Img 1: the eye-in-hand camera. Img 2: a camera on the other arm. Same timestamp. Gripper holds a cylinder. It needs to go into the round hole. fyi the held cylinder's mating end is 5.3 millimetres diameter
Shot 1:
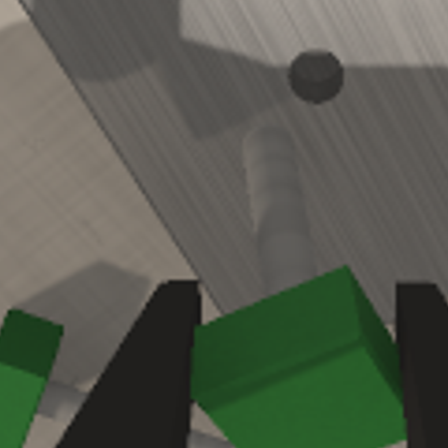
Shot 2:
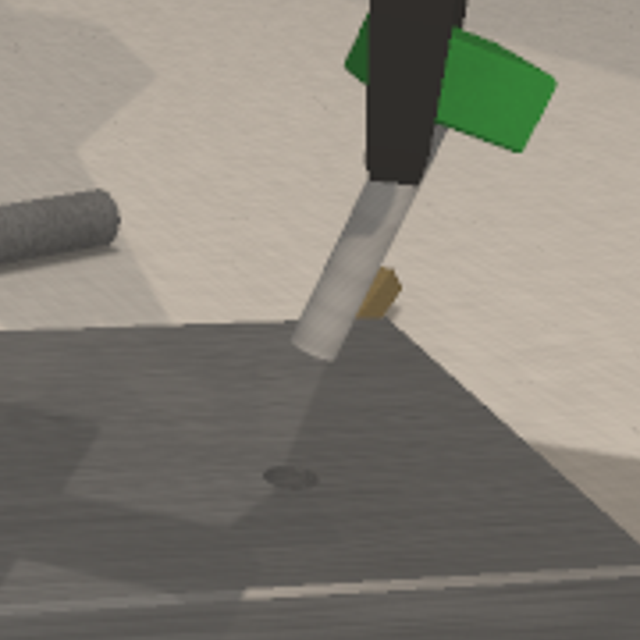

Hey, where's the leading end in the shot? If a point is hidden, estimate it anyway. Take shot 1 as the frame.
(267, 144)

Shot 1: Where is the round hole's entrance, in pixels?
(316, 76)

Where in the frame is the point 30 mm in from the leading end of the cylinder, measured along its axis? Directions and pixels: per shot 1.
(303, 357)

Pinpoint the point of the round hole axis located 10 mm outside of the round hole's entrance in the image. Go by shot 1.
(317, 104)

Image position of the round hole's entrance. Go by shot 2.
(290, 477)

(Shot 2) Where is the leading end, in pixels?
(312, 348)

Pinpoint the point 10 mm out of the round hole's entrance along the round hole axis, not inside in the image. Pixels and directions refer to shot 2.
(298, 398)

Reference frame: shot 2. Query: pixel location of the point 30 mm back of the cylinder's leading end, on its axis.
(434, 99)

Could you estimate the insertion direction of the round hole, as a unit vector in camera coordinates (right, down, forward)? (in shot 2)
[-0.02, 0.94, 0.33]

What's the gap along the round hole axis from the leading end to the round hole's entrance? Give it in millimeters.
18 mm

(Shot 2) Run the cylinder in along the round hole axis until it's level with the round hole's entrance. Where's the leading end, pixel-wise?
(297, 498)

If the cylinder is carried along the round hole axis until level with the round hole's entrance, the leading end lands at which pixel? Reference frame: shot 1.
(271, 89)

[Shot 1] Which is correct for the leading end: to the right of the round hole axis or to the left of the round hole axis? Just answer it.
left

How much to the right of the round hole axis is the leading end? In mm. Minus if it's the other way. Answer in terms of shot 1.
-5

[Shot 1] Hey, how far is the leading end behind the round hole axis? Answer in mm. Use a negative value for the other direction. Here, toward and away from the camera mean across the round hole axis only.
2

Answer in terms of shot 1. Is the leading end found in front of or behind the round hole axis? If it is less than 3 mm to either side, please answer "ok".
ok

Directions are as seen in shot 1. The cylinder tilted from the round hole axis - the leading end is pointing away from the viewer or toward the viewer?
toward

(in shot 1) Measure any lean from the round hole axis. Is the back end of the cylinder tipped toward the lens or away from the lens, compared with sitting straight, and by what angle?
Away from the lens, 19°

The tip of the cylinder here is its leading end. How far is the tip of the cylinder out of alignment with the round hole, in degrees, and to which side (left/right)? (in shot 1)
7 degrees, left
